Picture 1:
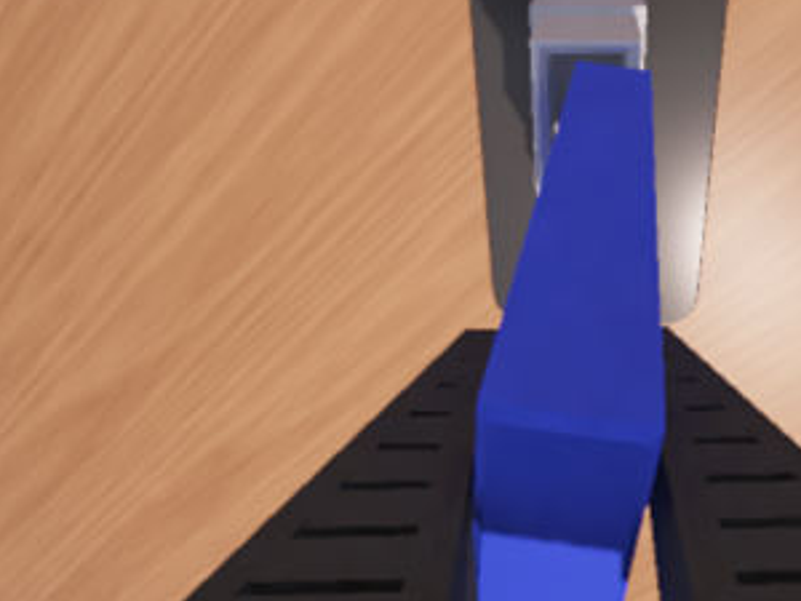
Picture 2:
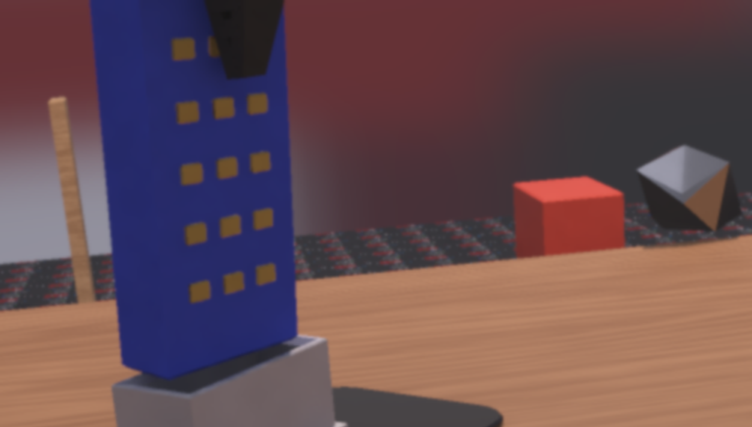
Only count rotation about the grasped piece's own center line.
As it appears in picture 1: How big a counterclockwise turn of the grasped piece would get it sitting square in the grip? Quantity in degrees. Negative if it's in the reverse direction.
6
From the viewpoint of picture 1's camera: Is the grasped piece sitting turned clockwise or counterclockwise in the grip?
Clockwise
